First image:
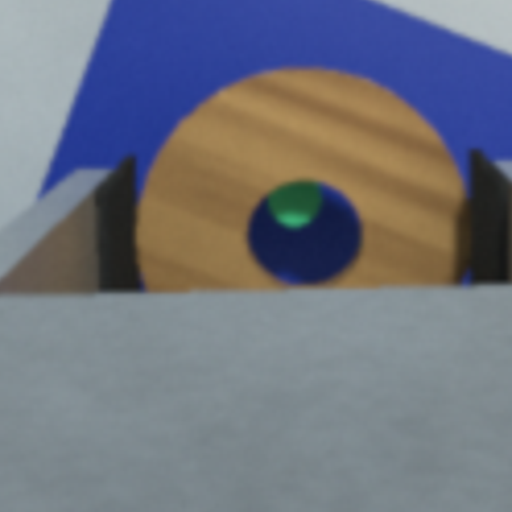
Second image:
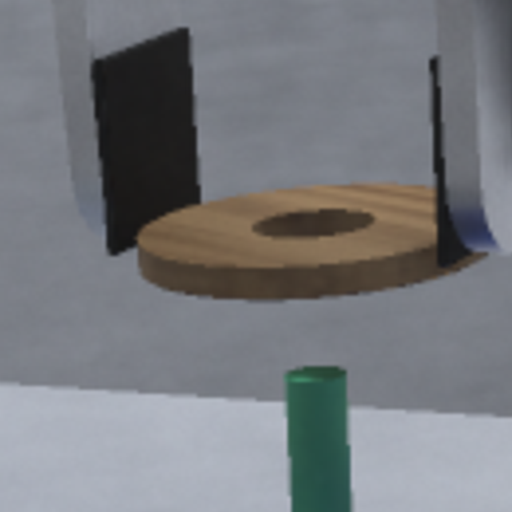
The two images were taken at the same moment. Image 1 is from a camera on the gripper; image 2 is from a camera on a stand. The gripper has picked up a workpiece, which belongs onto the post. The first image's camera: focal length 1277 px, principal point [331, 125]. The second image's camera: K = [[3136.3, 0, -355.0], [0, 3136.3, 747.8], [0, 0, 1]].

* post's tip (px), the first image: [294, 198]
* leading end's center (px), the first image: [304, 230]
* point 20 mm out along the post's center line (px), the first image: [295, 227]
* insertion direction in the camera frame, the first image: [-0.03, -0.15, 0.99]
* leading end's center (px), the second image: [314, 256]
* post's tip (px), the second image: [315, 373]
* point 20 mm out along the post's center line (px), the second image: [308, 229]
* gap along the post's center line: 16.7 mm
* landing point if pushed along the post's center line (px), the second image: [320, 376]
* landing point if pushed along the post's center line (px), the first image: [303, 205]
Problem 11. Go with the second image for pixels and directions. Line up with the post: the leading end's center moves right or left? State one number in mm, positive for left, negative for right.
+0.6
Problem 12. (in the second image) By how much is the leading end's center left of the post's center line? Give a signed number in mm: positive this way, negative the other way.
-0.6
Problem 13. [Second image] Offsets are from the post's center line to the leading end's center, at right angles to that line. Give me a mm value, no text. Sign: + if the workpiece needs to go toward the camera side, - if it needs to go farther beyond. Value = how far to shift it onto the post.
-1.6
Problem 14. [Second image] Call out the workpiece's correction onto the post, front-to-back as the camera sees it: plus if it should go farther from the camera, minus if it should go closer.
+1.6 mm
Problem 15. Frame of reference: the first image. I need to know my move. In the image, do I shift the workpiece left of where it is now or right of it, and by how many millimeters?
Left of it, 1.3 mm
